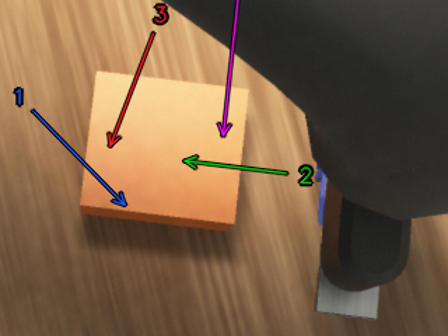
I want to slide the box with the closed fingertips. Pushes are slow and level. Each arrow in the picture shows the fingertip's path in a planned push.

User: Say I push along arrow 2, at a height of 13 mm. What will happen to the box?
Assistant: It slides along with almost no turn.
